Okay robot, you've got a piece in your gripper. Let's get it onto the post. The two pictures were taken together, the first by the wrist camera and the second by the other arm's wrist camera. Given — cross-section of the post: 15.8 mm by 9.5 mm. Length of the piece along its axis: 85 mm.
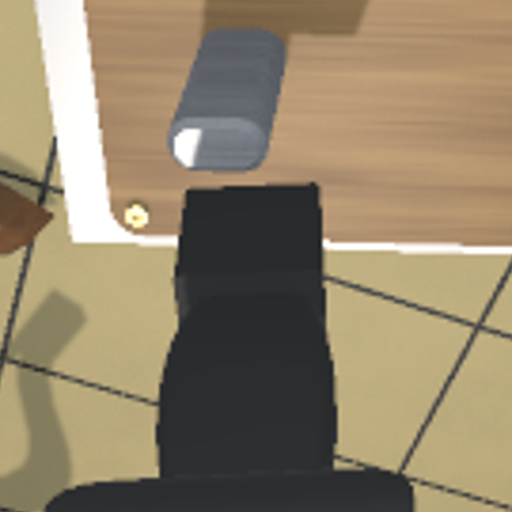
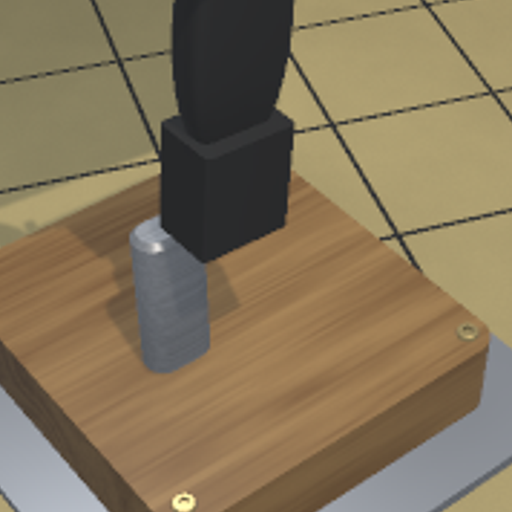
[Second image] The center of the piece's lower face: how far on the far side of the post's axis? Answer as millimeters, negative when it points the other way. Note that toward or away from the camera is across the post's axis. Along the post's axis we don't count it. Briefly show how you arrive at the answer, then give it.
The second image: leading end at (223, 226), post at (166, 225)
The first image: leading end at (255, 224), post at (216, 148)
Let g be the gap along the axis, d the offset away from the second image's camera, and s the offset to the right in the second image
s ≈ 11.1 mm
In the second image it looks -1.1 mm out along the axis: 0.76 g + 0.65 d - 0.02 s = -1.1
In the first image it looks 9.6 mm out along the axis: 0.49 g - 0.84 d + 0.24 s = 9.6
Solving: g = 3.9 mm, d = -6.0 mm
Answer: -6.0
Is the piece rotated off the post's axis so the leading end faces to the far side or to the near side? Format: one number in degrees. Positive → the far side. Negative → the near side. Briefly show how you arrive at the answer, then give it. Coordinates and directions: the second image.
If it were straight, the piece would be seen about 49° from end-on
It's seen about 52° from end-on
Its rear end leans 52 - 49 = 3° to the far side, so its leading end points to the near side
Answer: -3
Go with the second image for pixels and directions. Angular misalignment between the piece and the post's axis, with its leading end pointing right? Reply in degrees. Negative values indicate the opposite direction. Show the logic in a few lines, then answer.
Leading end at (223, 226)
30 mm back along its center line: (229, 93)
If it were straight, that would be at (217, 97)
The difference has a component of 12.6 px right
At about 5.62 px/mm, that's 12.6 / 5.62 = 2.2 mm
Its rear end leans asin(2.2 / 30) = 4° that way, so its leading end points left
Answer: -4
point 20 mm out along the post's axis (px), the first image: (197, 216)
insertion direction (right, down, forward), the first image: [0.03, -0.58, 0.82]
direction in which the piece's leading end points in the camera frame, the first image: [-0.06, -0.58, 0.81]
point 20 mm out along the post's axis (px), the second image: (159, 143)
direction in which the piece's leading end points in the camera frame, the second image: [-0.08, 0.73, 0.68]
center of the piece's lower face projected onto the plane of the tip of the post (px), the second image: (223, 241)
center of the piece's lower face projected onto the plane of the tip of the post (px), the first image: (258, 211)
